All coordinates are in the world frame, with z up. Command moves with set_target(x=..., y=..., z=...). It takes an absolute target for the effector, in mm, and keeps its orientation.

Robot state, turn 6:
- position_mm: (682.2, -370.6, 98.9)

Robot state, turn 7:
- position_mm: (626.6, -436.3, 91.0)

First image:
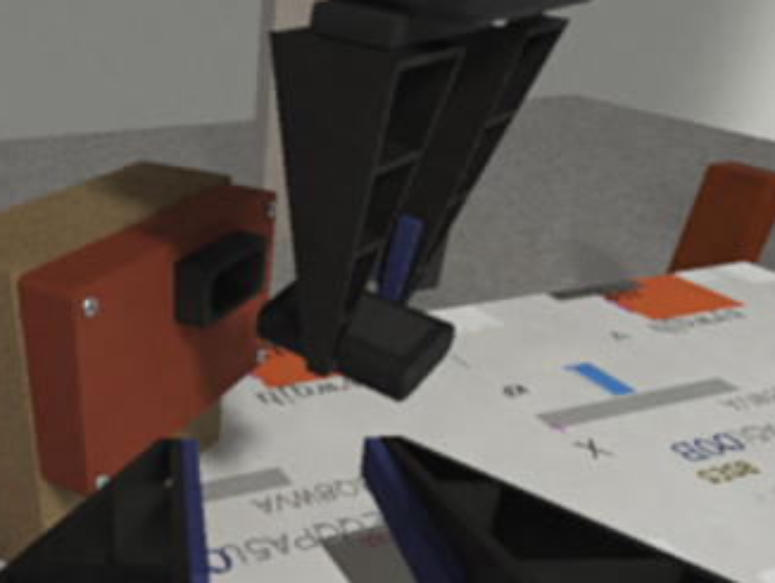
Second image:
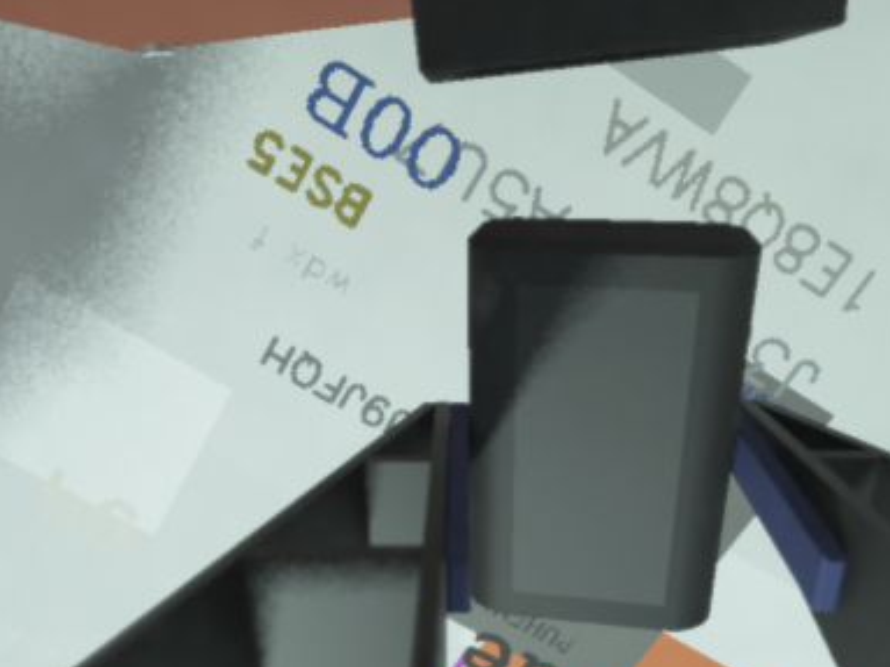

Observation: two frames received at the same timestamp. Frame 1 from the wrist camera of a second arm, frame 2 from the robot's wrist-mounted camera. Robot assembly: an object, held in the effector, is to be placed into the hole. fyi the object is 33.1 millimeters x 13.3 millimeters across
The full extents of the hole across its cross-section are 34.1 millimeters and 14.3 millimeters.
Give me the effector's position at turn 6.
(682.2, -370.6, 98.9)
